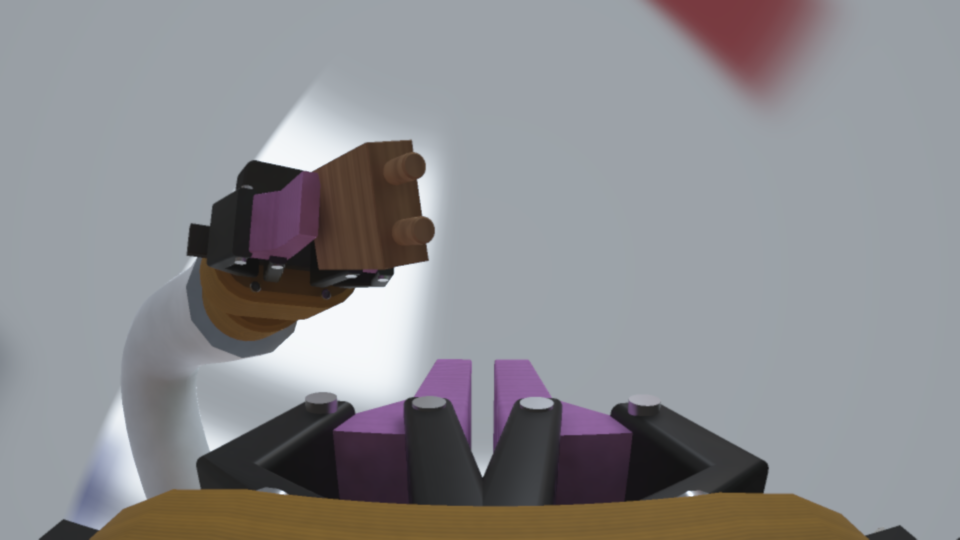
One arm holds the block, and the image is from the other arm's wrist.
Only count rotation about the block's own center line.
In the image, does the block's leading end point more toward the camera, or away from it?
Toward
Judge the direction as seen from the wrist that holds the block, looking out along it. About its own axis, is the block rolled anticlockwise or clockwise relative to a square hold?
Clockwise
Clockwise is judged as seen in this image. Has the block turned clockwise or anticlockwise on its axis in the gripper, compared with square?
Anticlockwise
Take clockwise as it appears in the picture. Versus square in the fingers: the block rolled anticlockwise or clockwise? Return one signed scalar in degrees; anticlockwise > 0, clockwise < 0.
16
